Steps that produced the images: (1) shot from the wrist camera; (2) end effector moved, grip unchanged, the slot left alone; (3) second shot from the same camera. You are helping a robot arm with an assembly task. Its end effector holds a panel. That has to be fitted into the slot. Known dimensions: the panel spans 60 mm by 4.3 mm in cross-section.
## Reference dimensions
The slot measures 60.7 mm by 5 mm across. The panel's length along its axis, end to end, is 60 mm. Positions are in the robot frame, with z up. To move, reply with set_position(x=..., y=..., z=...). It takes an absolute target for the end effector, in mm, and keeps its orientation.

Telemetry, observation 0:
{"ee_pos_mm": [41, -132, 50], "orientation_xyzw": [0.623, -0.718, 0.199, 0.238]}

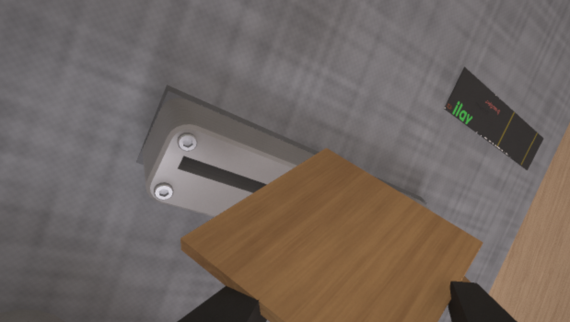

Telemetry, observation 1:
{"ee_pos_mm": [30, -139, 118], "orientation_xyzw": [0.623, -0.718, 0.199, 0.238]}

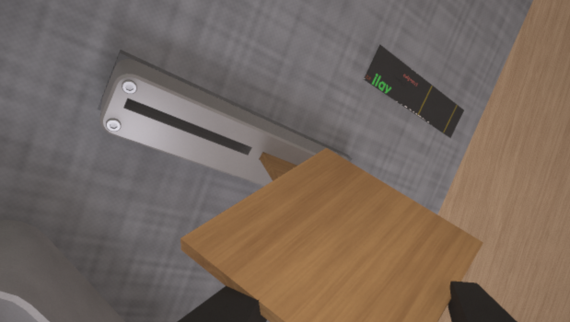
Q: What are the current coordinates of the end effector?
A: [30, -139, 118]
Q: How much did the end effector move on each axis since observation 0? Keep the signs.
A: [-11, -7, 68]
